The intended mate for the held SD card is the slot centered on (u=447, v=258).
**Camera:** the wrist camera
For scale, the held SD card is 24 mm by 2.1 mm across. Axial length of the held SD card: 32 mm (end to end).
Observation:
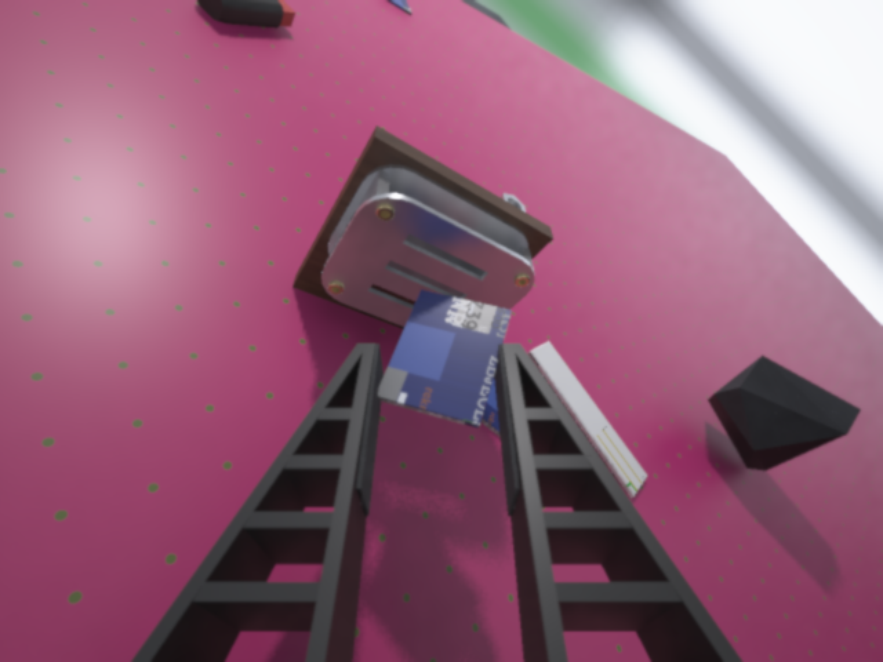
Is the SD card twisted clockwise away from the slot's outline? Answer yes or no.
No
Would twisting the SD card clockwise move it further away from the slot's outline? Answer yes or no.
No
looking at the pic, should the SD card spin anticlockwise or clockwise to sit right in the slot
clockwise
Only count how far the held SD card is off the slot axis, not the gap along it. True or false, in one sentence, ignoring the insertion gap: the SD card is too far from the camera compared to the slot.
True, it is too far from the camera.
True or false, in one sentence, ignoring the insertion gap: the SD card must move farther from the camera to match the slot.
False, it must not move farther from the camera.
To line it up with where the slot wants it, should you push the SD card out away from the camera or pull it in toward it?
Pull in
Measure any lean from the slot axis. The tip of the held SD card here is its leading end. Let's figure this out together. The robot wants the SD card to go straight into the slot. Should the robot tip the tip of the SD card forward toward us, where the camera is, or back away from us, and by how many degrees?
Back away from us, 5 degrees.
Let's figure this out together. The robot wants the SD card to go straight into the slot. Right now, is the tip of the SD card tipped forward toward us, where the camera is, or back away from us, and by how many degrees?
Forward toward us, 5 degrees.
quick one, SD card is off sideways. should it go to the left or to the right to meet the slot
to the left
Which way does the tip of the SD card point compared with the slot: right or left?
Right
